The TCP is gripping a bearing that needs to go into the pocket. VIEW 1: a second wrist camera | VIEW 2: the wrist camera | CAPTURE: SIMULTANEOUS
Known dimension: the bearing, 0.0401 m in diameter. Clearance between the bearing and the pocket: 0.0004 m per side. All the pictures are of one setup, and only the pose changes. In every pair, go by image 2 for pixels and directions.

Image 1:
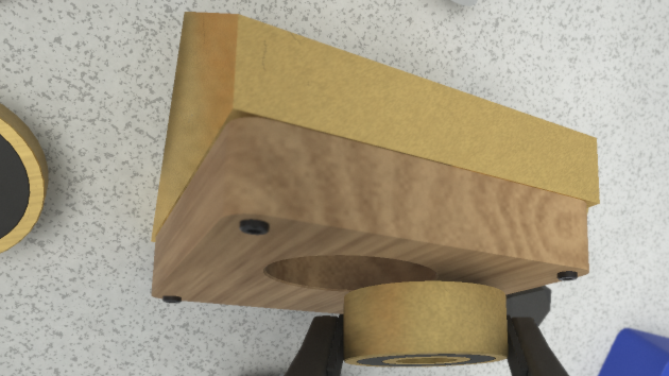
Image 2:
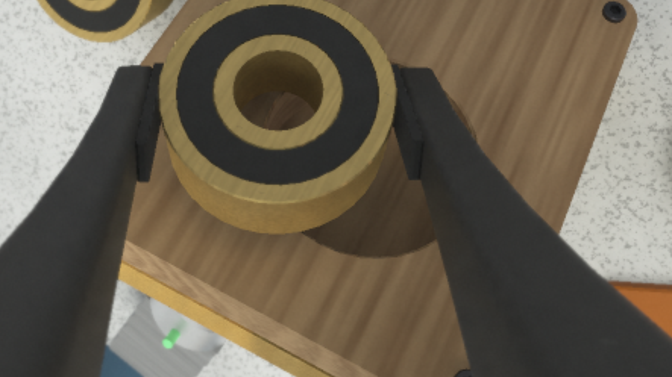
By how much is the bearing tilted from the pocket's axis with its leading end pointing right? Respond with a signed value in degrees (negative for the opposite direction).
1
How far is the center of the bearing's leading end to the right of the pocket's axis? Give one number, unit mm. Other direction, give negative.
-17.9
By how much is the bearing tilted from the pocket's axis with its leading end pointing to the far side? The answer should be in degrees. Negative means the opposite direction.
1
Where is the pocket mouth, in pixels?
(371,150)
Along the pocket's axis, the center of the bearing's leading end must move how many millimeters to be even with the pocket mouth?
5.0 mm

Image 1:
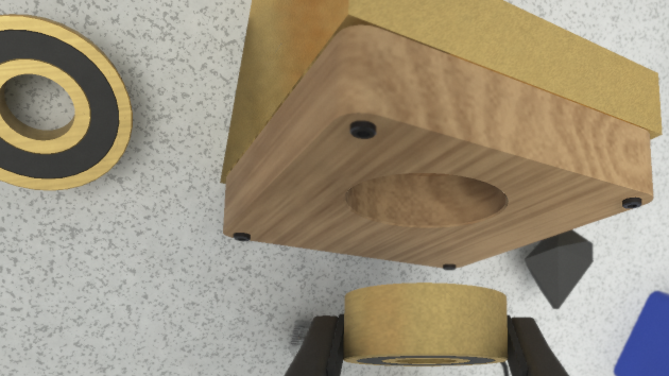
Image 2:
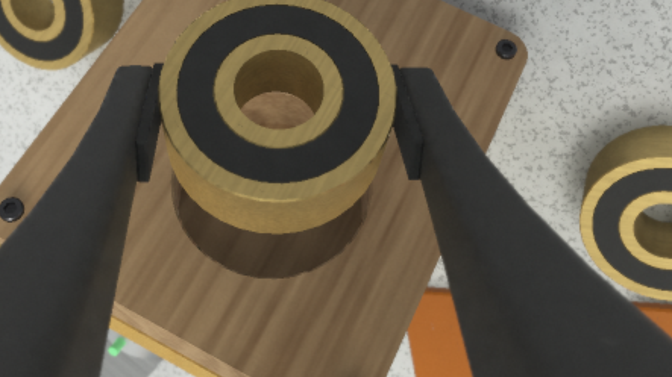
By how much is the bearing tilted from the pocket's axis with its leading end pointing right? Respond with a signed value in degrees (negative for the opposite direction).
0
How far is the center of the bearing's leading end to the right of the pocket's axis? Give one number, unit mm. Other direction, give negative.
0.0
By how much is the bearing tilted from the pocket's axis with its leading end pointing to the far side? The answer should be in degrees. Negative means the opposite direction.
0
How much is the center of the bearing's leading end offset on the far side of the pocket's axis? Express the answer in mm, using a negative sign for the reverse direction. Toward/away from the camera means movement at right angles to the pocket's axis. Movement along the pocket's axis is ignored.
0.0
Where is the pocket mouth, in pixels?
(272,179)
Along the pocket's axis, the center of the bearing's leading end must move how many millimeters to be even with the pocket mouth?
24.7 mm
